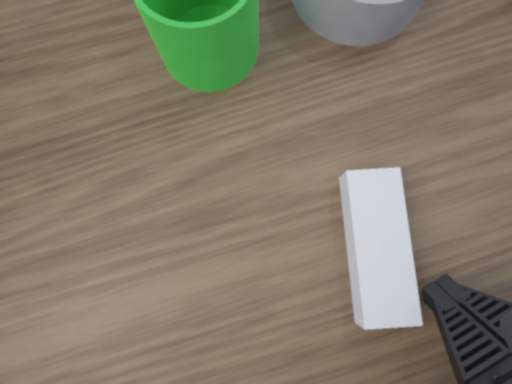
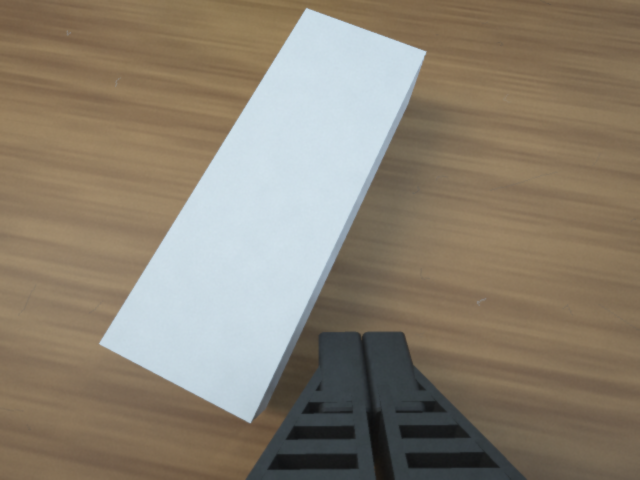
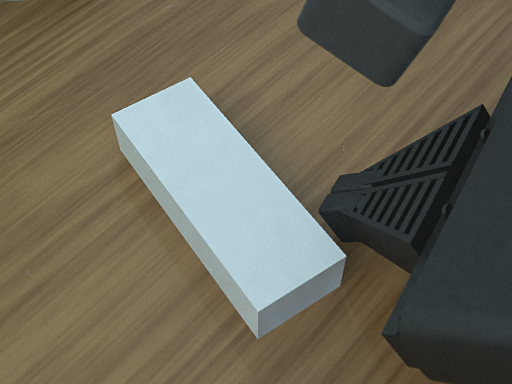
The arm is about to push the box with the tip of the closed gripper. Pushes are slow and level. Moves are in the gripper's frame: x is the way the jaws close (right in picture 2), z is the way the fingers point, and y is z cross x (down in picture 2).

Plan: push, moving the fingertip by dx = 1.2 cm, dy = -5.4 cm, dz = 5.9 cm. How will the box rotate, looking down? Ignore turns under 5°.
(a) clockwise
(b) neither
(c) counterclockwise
c
